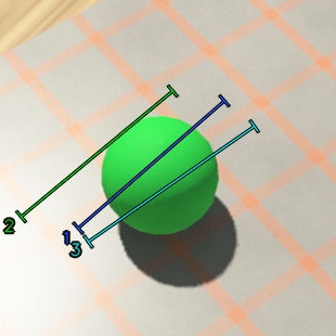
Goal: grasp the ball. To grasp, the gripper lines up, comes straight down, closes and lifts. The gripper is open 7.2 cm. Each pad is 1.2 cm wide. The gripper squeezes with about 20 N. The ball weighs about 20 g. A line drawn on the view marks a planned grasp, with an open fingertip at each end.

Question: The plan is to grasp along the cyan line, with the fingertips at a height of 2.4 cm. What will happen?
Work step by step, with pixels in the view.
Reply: Open fingertips: (88, 241) and (254, 126)
Way in: clear.
The fingers overlap it by 1.6 cm from their tips.
Width at the pads: 3.8 cm
Once gripped, the pads press on it about 10° from head-on.
Weight: about 20 g
Center of mass: (160, 175), 0.7 cm horizontally from the middle of where it's gripped
The pads can hold that.
Answer: It's held firmly, and lifts cleanly.
